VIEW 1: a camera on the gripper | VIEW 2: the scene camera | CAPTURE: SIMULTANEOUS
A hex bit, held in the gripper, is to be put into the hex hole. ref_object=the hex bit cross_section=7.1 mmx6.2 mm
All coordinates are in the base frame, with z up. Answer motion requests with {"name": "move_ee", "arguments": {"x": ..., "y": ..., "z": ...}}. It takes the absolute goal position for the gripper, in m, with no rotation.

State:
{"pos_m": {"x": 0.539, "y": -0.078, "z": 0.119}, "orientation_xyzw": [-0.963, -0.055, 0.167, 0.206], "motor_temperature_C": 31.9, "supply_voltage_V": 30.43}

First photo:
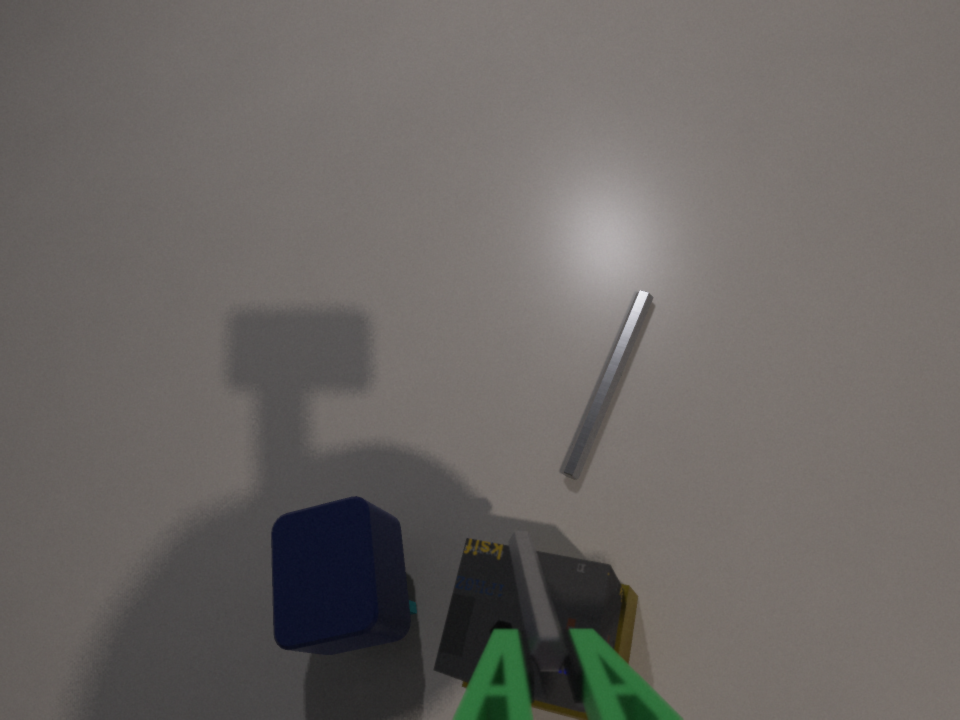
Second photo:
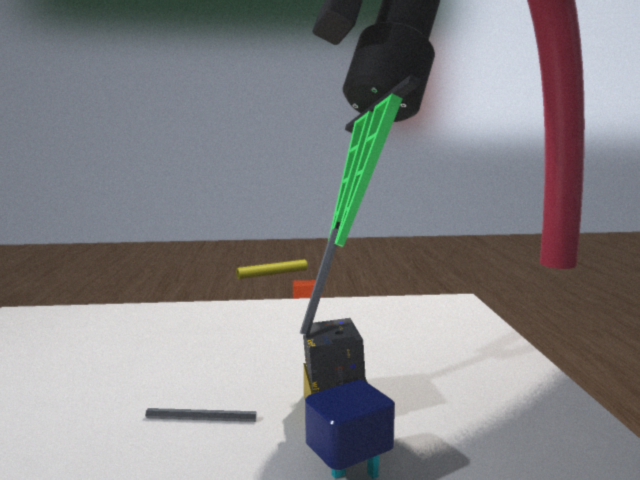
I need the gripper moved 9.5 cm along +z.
{"name": "move_ee", "arguments": {"x": 0.539, "y": -0.078, "z": 0.214}}
